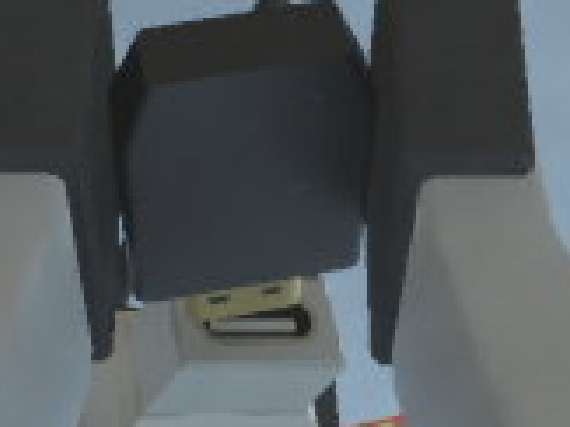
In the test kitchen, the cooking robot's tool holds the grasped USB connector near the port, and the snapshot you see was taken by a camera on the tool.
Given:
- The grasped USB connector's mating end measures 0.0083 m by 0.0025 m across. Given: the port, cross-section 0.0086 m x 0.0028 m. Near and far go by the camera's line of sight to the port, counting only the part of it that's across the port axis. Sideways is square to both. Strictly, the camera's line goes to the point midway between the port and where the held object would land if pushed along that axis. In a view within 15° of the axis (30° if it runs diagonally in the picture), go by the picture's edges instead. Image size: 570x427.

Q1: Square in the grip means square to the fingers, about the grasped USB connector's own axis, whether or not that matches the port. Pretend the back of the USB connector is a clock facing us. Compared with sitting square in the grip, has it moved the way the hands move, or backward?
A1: It has moved backward, 11°.

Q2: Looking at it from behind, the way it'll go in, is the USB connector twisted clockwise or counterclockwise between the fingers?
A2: counterclockwise

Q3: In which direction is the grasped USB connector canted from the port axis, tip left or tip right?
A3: right

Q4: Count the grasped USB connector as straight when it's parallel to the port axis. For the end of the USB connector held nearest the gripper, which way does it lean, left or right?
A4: left

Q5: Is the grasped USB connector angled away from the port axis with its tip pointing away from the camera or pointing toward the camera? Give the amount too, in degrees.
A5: away, 16°

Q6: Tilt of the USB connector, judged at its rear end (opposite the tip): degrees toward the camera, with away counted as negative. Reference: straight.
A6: 16°

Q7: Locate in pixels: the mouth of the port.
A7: [257, 320]

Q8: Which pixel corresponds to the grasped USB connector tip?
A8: [241, 299]

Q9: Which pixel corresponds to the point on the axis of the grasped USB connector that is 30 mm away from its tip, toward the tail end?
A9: [242, 69]

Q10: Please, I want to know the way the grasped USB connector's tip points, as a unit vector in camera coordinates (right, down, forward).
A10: [0.04, 0.58, 0.82]

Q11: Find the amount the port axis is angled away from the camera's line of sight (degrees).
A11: 35°

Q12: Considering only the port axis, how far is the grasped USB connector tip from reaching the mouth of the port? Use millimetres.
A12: 3.6 mm

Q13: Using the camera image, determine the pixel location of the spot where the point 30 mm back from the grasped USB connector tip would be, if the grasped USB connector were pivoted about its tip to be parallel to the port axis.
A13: [436, 65]

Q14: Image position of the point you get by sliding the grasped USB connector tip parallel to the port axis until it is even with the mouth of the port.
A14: [222, 321]
